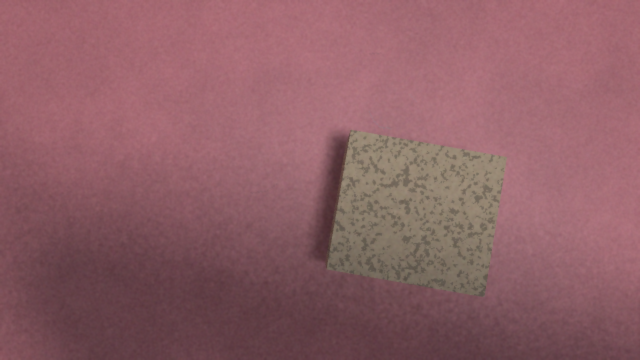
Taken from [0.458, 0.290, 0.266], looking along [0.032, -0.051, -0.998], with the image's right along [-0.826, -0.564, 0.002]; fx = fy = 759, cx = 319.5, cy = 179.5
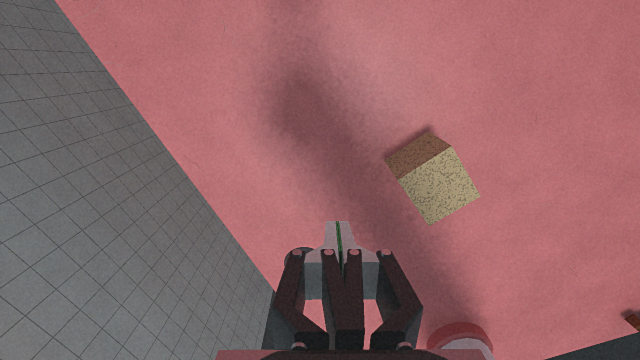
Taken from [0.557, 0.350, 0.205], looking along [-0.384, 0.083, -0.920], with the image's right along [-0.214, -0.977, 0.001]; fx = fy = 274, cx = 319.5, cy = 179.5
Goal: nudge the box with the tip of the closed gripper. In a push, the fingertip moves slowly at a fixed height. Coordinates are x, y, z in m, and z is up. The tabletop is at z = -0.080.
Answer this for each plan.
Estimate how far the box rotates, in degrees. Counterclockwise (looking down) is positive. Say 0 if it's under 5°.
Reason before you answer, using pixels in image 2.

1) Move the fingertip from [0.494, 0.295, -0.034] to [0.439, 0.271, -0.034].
Center of mass: [428, 177]
Path: [396, 125] to [428, 176]
Looking along the push, its line passes 0.001 m right of the center of mass.
That leaves almost no lever to turn it.
Answer: 0
